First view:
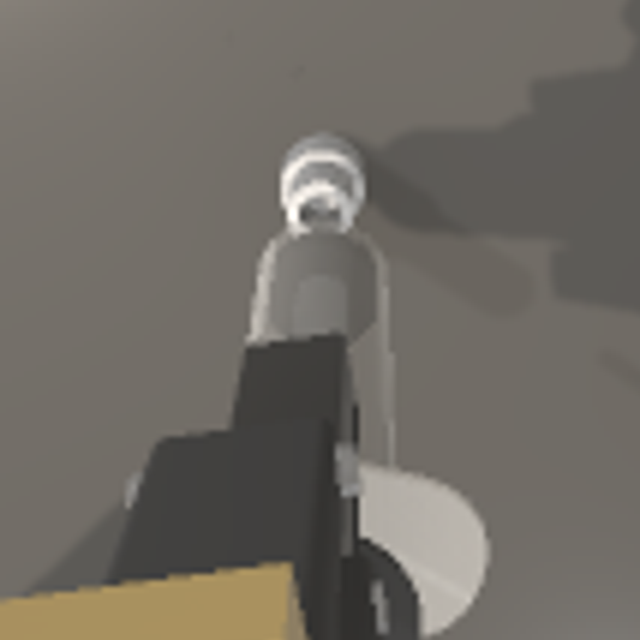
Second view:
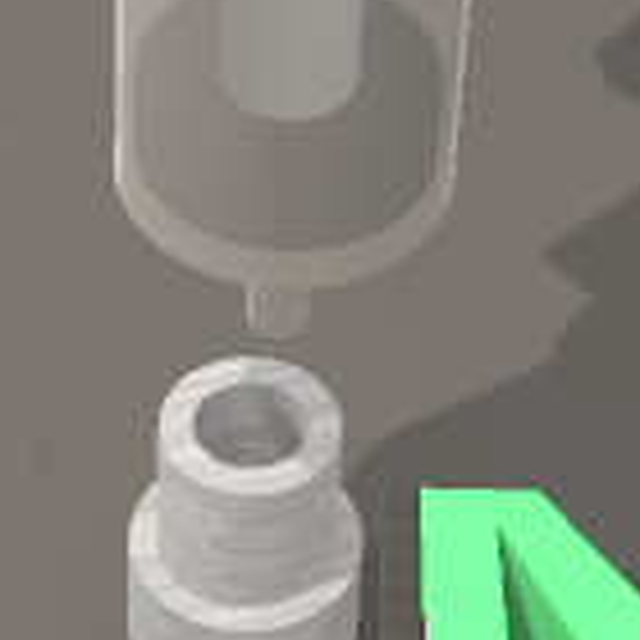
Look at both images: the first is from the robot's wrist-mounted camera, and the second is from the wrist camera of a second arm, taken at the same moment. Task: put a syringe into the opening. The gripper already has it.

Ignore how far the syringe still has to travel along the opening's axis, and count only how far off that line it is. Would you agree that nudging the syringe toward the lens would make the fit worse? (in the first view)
No
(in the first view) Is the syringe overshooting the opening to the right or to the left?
right
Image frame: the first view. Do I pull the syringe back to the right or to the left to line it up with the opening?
left
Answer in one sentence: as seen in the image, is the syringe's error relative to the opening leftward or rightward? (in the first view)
Its error is rightward.
